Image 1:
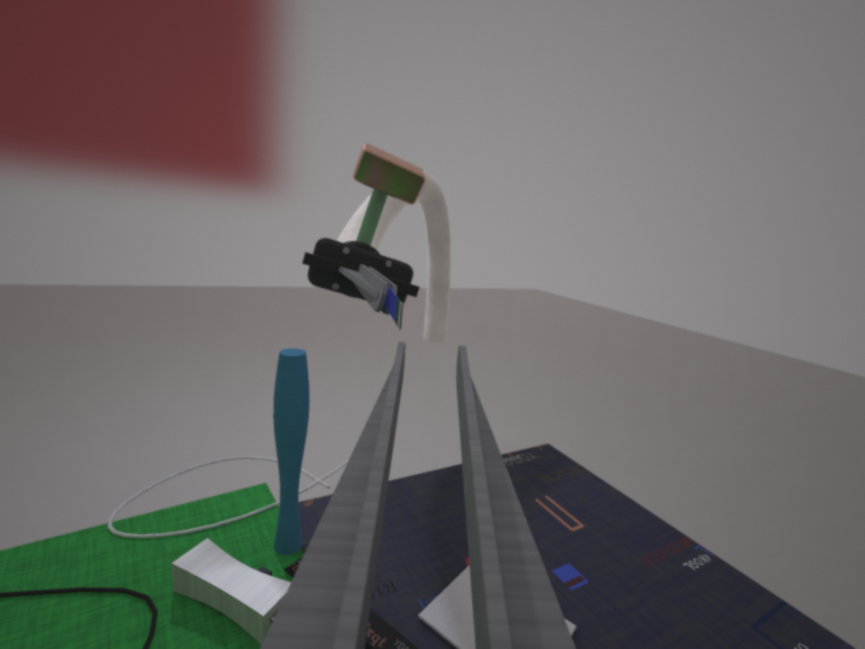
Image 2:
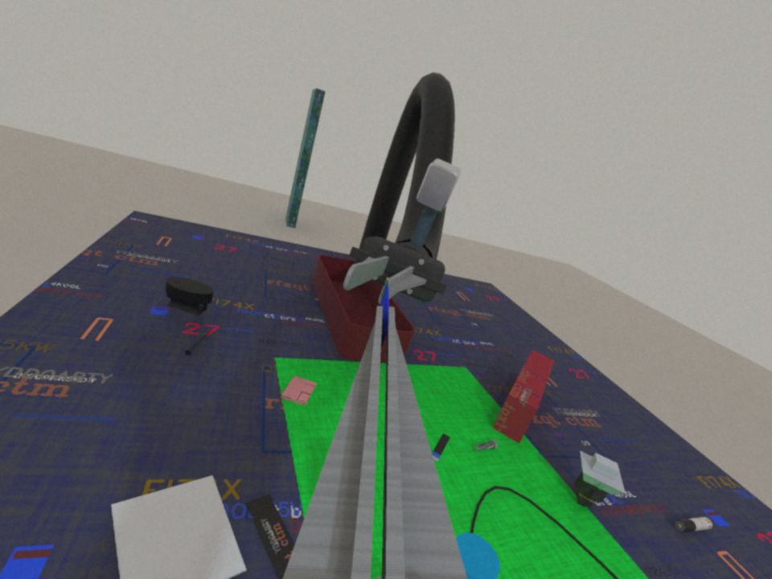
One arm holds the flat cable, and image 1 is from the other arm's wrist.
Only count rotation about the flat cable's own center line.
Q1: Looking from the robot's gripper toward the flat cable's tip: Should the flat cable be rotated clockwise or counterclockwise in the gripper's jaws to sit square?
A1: counterclockwise

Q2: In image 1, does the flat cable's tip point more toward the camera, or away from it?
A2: toward
